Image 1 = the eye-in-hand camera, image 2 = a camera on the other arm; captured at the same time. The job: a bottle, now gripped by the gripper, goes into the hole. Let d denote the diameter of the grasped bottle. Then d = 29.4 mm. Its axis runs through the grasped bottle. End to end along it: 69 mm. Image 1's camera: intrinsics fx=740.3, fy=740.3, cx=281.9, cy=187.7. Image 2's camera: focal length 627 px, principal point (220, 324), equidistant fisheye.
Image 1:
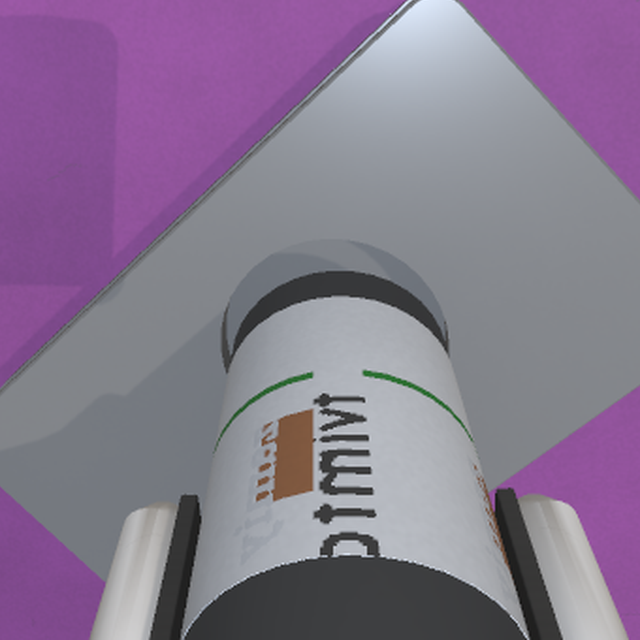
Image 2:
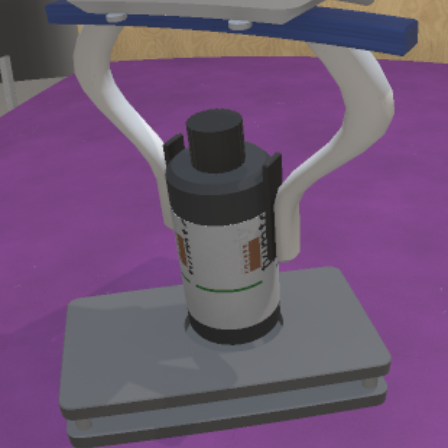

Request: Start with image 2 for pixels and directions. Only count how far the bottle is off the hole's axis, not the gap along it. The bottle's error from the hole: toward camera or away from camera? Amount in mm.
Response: Toward camera, 1 mm.
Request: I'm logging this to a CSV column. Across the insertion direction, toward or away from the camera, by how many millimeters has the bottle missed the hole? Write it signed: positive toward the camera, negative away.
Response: 1
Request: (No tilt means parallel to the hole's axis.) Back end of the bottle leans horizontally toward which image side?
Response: Left
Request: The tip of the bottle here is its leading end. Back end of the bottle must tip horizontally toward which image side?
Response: Right
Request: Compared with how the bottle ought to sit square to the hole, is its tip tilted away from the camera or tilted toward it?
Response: Away from the camera
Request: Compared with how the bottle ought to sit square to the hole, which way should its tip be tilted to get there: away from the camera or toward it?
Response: Toward it
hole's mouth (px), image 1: (333, 347)
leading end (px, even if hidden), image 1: (338, 356)
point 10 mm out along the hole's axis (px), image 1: (330, 382)
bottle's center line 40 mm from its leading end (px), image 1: (351, 620)
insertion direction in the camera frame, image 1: [0.10, -0.25, 0.96]
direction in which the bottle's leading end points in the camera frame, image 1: [0.04, -0.38, 0.92]
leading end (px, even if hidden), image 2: (234, 317)
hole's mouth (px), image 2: (233, 321)
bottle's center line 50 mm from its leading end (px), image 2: (220, 183)
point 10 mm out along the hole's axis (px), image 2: (232, 295)
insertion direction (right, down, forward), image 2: [0.06, 0.82, 0.57]
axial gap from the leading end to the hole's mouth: 2 mm
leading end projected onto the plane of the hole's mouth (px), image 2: (235, 322)
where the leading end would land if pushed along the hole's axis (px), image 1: (338, 349)
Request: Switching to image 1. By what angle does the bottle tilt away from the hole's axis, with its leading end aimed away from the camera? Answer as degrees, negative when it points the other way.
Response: -8
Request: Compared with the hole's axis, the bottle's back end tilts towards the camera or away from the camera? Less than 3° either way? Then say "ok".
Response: away
